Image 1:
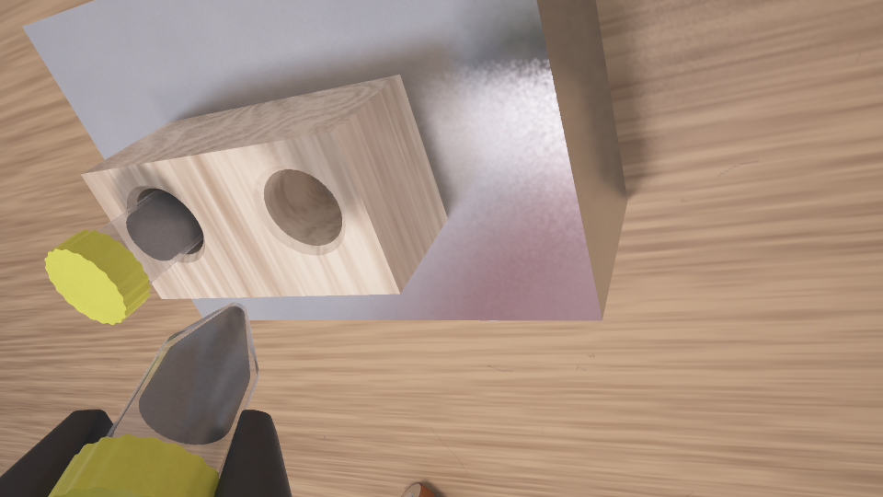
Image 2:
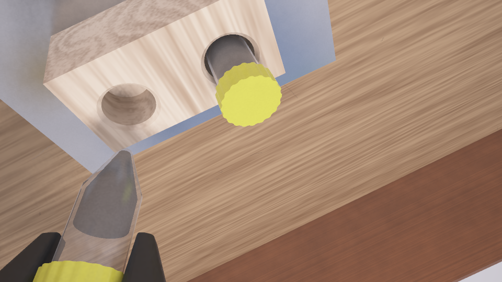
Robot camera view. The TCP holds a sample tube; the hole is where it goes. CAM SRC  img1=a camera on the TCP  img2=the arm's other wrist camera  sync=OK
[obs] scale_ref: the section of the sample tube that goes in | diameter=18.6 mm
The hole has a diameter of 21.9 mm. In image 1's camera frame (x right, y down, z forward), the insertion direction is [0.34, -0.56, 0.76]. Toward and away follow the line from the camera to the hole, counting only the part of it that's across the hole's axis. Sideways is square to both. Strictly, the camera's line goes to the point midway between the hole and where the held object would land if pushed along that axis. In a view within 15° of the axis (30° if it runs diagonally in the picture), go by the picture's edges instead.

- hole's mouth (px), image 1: (298, 212)
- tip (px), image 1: (236, 311)
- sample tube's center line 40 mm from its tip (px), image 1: (157, 472)
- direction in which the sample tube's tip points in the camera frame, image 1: [0.02, -0.54, 0.84]
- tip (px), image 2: (125, 152)
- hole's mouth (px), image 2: (129, 108)
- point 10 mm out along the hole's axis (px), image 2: (131, 123)
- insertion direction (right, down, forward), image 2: [-0.31, -0.69, 0.66]
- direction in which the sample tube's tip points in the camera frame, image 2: [0.01, -0.77, 0.64]
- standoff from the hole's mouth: 30.4 mm
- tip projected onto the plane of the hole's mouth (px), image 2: (120, 99)
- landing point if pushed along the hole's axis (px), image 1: (309, 233)
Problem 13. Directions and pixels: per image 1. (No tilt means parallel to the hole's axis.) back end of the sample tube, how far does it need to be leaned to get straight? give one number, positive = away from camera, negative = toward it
+16°
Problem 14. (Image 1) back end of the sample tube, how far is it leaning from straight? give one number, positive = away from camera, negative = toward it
-16°
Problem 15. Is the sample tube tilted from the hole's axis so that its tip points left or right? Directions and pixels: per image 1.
left
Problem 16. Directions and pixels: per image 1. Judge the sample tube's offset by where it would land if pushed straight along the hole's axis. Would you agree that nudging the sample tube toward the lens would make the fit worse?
No
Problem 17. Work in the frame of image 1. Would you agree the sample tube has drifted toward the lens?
No
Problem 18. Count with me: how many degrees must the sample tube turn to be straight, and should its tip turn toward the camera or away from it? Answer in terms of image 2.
7 degrees, away from the camera.
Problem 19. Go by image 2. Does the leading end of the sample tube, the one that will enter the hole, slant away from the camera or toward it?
toward
